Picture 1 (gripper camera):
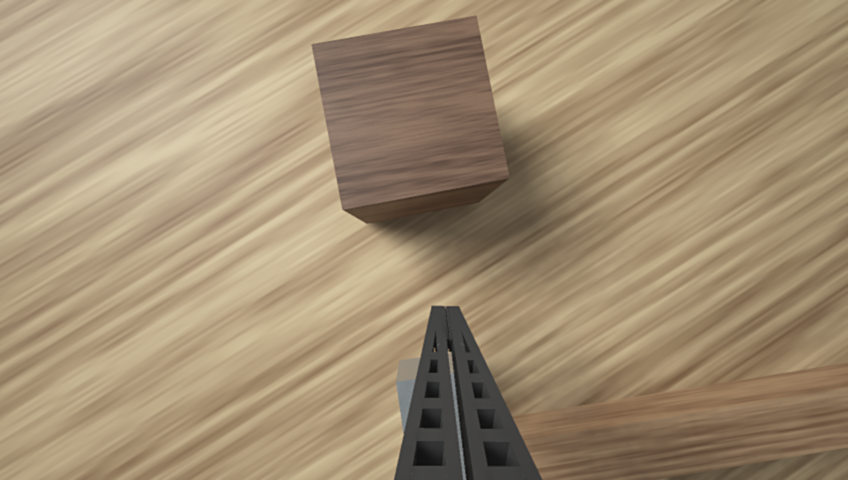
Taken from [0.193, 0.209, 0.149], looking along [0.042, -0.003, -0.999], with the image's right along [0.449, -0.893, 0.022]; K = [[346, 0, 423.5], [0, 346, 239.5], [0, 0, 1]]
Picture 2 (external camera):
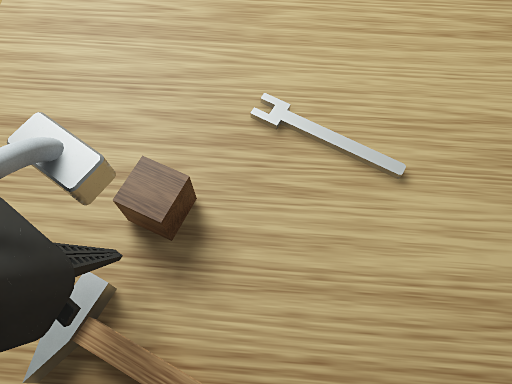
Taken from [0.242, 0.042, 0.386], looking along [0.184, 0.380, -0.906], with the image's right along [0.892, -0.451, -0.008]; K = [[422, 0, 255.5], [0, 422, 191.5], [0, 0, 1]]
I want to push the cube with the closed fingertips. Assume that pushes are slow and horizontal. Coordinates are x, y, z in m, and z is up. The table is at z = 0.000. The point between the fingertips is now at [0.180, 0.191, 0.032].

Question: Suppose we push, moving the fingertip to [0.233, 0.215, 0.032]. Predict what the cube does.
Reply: It slides, and turns counterclockwise by about 20° (seen from above).
